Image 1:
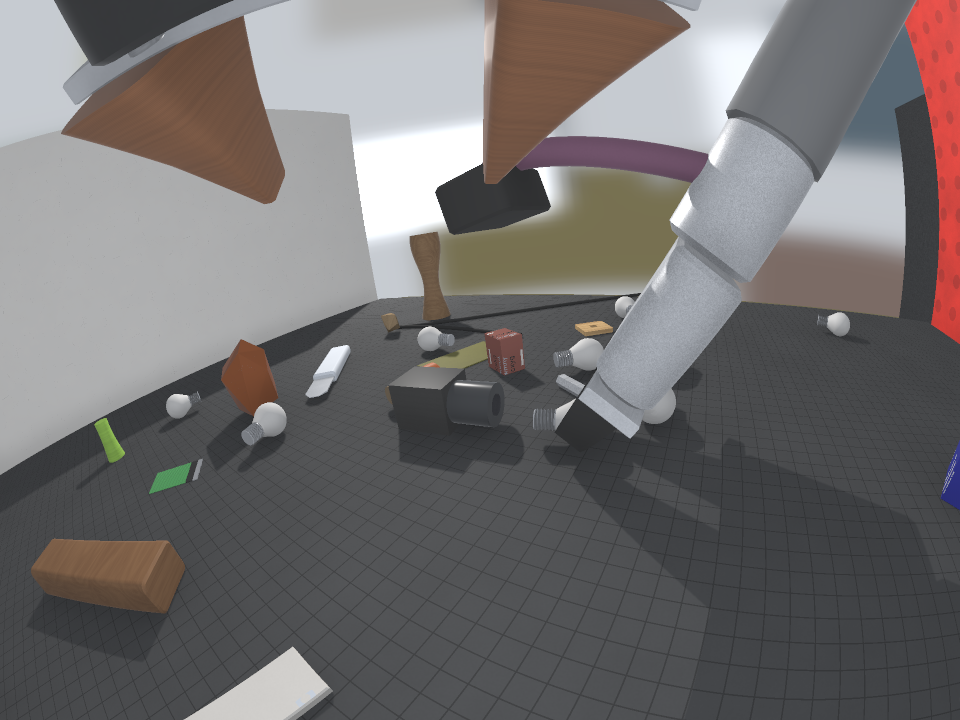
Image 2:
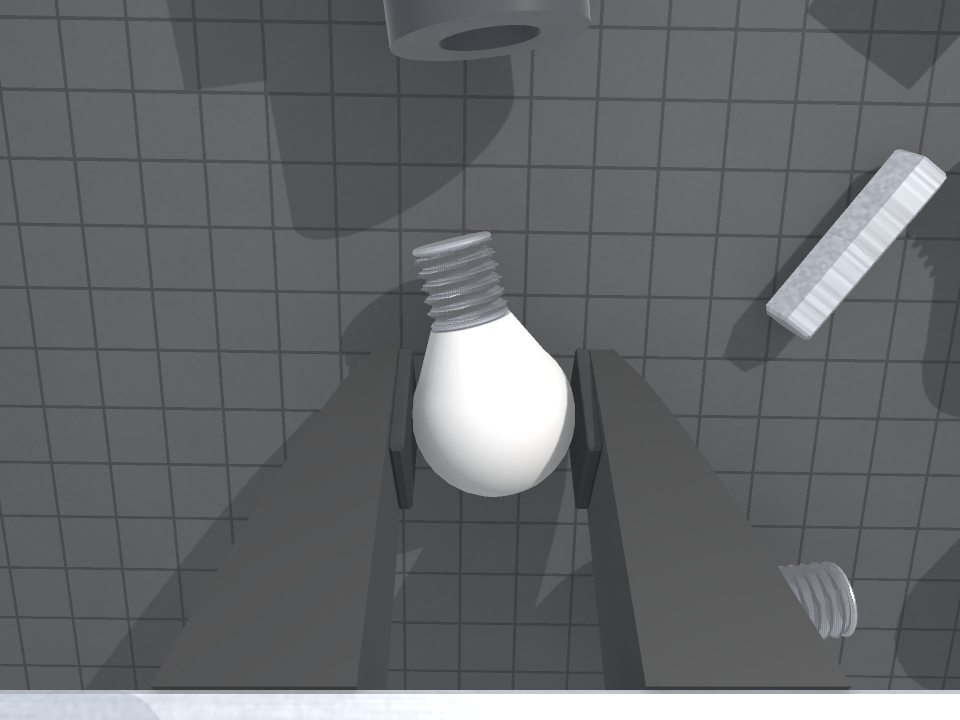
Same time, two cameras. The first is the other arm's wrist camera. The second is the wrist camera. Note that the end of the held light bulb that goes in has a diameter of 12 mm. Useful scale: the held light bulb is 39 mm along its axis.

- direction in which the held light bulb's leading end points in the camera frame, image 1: [-0.94, 0.01, 0.34]
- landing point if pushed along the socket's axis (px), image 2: (426, 50)
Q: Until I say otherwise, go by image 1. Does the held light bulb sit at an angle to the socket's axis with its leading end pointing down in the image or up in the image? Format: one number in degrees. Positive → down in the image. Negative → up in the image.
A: 3
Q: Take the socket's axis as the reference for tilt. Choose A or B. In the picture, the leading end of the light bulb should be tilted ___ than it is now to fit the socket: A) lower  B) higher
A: B
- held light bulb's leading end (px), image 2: (450, 240)
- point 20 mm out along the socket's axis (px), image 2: (506, 194)
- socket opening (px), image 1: (496, 404)
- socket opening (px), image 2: (489, 38)
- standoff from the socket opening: 25.4 mm
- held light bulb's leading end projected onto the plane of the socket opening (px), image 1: (491, 415)
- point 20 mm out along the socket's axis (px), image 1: (529, 407)
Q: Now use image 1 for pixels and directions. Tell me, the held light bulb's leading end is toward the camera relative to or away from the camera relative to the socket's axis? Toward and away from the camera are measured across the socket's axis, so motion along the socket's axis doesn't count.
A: toward
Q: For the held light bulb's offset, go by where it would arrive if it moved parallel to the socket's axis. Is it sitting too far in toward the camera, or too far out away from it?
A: Too far in toward the camera
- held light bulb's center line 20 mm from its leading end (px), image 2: (483, 372)
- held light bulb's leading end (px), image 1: (534, 419)
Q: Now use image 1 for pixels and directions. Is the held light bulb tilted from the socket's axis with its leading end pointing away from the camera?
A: no
